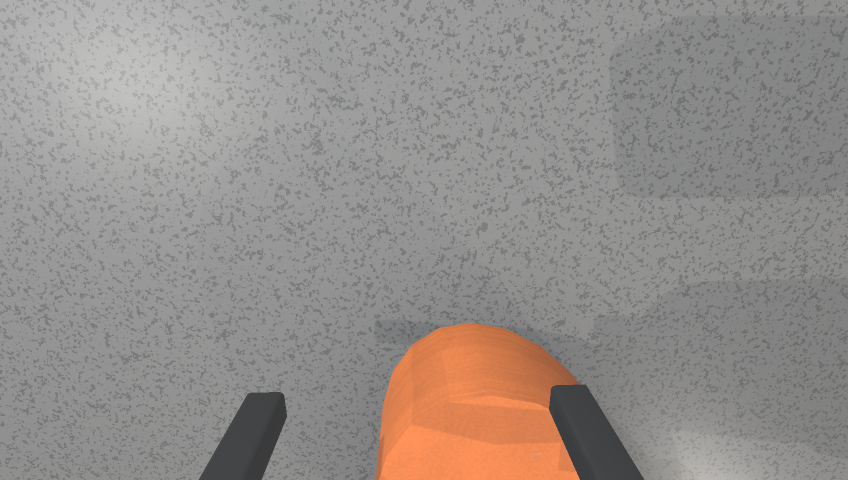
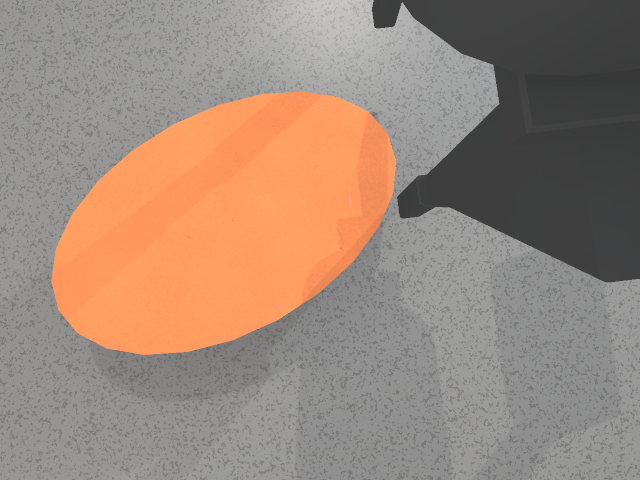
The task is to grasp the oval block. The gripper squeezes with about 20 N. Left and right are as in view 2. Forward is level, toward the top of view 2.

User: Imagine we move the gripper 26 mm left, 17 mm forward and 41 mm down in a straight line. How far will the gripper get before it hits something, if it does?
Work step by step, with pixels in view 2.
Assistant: Path of the gripper's tip: [396, 110] to [322, 106]
Height above the table: 39 mm to -3 mm
After 4 mm, a finger hits the oval block at [392, 193].
Answer: About 4 mm
